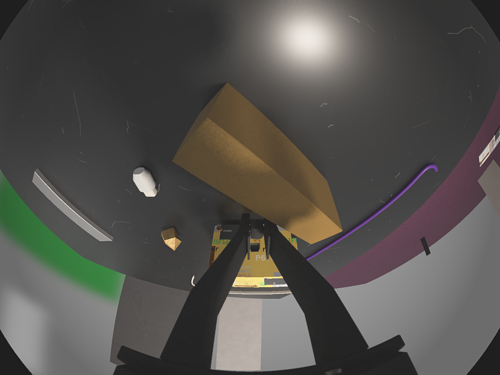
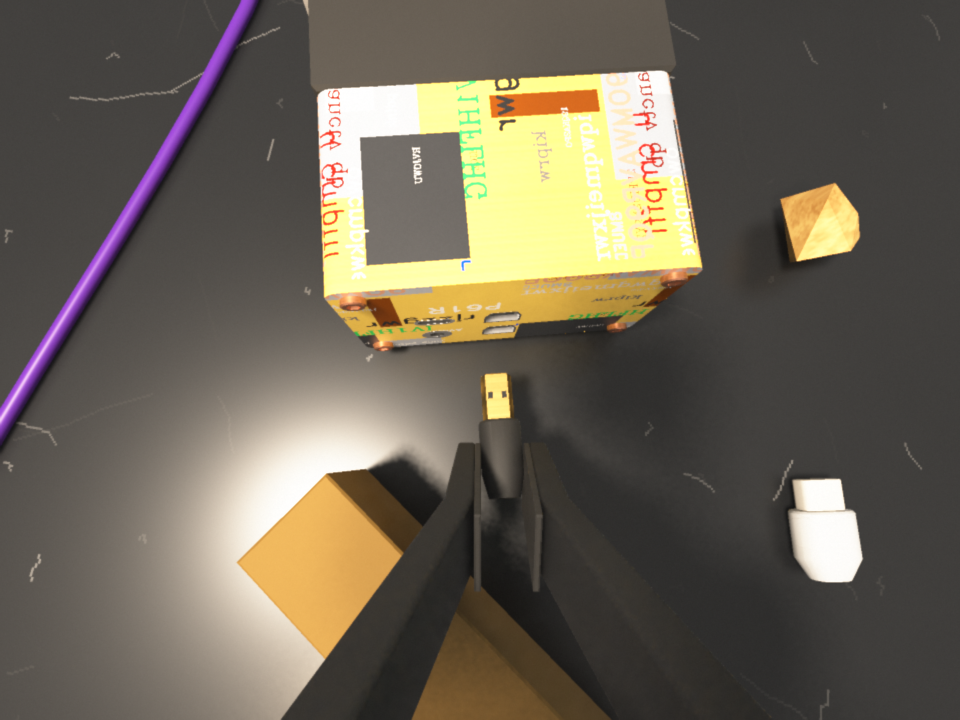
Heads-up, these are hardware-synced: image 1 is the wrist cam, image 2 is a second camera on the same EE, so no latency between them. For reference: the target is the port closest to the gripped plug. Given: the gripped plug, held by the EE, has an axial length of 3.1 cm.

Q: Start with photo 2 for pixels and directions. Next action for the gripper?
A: Tilt the gripped plug's rear end 6° further from the camera, pivoting on its tip. Shift the gripped plug 3 mm to the right and 1 mm nearer to the camera. Then slide it straight in.
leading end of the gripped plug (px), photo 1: (257, 238)
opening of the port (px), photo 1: (254, 247)
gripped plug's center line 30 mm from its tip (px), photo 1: (256, 224)
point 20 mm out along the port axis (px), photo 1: (253, 238)
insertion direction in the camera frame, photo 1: [0.09, 0.69, 0.72]
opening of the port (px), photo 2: (502, 316)
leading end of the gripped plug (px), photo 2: (495, 376)
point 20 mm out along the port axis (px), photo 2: (510, 390)
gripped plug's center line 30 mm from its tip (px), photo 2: (504, 493)
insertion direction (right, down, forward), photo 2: [-0.09, -0.98, 0.18]
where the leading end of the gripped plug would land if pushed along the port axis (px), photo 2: (490, 319)
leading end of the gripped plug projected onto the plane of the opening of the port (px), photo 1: (258, 246)
